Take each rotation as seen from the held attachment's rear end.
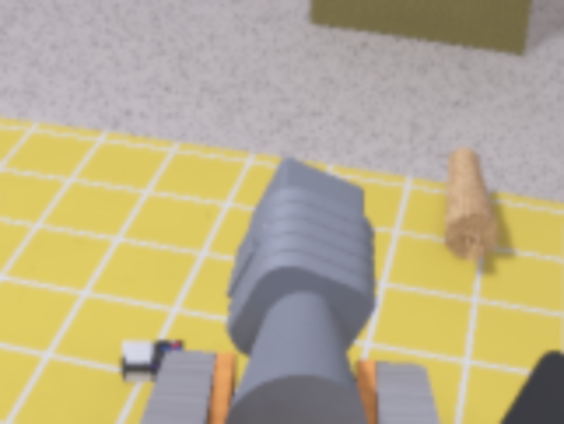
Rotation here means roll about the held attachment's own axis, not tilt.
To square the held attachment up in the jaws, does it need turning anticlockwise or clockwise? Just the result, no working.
Anticlockwise

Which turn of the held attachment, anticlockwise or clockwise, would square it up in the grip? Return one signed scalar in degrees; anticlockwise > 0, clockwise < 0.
23
